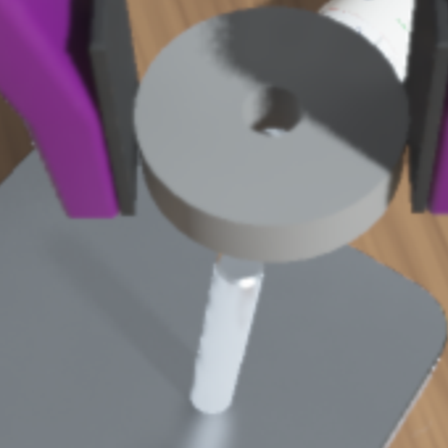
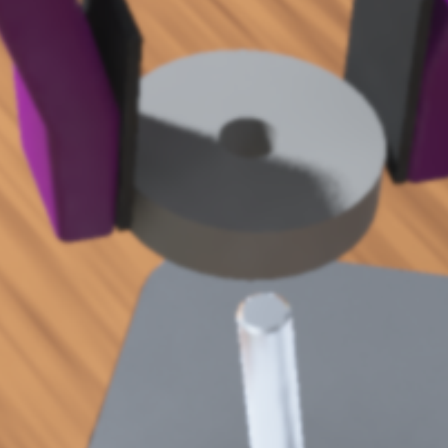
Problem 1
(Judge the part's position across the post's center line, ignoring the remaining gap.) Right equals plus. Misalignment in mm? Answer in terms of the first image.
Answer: 1 mm
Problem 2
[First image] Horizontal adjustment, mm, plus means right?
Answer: -1 mm
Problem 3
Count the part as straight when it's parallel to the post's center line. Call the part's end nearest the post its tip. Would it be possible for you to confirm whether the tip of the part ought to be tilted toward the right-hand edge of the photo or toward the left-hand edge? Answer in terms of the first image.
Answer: It ought to be tilted toward the left-hand edge.
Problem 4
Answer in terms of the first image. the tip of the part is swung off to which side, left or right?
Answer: right
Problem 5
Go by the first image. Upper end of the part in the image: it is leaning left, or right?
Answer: left
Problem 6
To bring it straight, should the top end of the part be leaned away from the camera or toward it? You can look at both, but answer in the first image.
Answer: Lean it 4.4 degrees away from the camera.
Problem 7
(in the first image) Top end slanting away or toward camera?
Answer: toward
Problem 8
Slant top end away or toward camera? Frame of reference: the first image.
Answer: away
